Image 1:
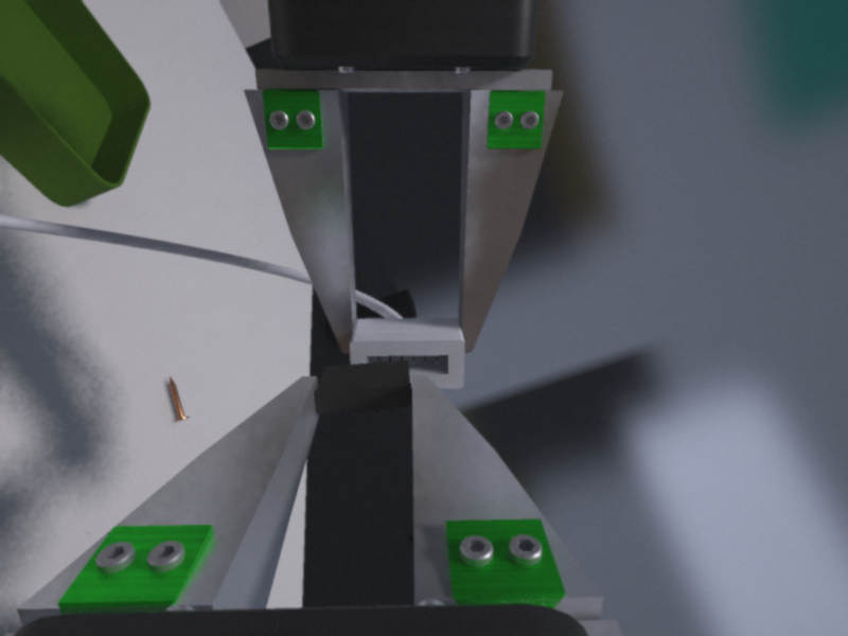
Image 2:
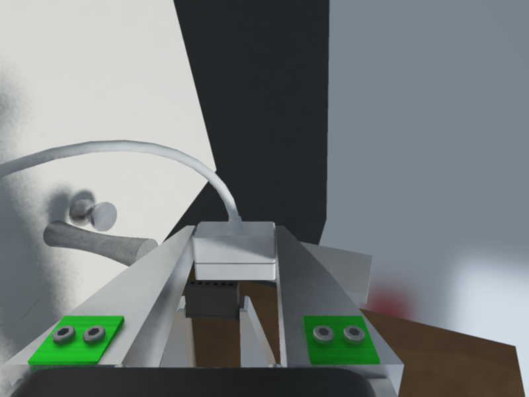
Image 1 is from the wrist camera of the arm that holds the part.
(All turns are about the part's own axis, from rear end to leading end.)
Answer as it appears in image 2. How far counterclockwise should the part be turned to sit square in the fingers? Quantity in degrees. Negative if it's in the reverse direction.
4
